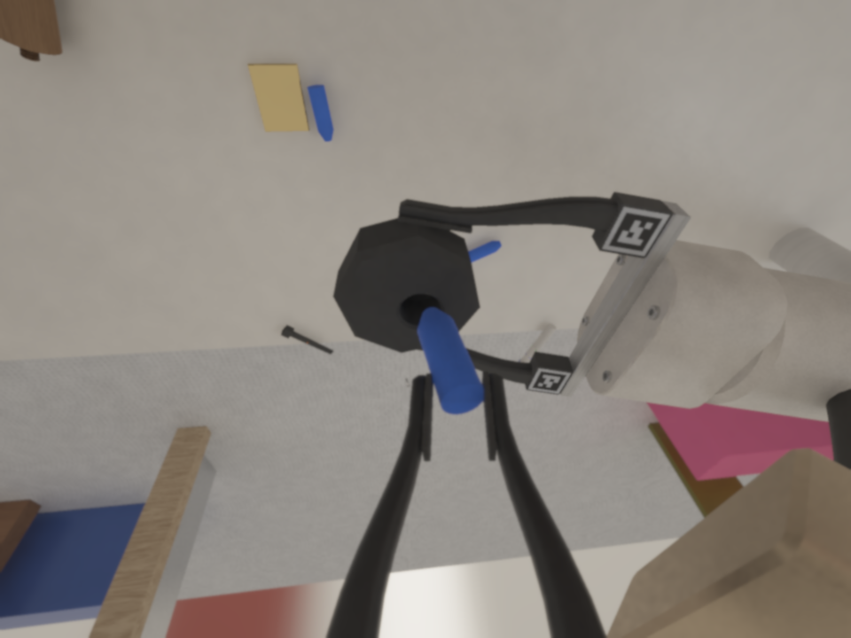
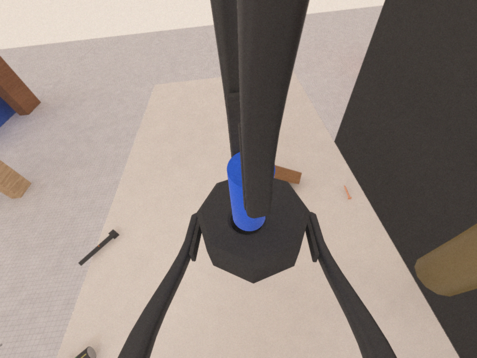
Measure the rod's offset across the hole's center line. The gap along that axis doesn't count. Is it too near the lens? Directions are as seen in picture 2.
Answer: Yes

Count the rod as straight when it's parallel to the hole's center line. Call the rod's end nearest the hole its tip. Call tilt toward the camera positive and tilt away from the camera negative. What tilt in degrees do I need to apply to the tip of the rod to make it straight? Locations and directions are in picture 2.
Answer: +9°
